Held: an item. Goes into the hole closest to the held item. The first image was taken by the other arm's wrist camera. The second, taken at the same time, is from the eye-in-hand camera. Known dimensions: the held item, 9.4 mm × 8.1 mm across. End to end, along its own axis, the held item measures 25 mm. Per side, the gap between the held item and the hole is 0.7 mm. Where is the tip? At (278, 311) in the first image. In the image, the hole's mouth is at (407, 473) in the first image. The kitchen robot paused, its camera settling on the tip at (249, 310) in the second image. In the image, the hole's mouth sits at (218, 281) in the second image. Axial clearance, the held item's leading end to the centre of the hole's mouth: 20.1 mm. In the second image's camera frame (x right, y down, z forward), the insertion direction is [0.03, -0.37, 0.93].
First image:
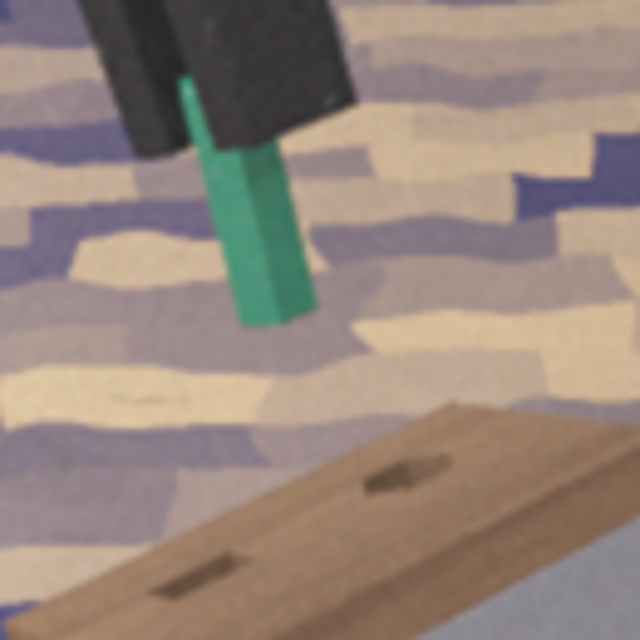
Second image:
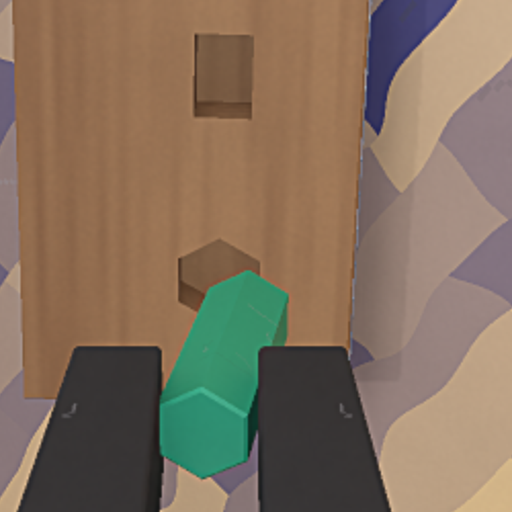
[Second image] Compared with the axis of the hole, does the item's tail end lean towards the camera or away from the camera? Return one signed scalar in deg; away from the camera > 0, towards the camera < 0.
1
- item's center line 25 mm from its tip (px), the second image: (201, 435)
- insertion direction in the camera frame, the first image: [0.28, 0.94, 0.18]
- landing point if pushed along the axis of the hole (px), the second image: (253, 232)
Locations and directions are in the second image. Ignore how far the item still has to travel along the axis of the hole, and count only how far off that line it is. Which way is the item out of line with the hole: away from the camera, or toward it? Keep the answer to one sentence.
It is out of line toward the camera.
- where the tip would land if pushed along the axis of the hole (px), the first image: (337, 495)
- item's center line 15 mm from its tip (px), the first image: (244, 171)
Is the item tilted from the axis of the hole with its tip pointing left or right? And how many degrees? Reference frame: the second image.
right, 8°
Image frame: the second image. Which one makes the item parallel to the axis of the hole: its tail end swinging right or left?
right
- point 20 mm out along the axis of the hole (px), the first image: (349, 290)
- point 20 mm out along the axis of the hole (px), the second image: (210, 363)
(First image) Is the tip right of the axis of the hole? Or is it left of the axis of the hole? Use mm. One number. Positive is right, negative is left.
-7.4
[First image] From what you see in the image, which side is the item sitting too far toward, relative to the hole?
The left
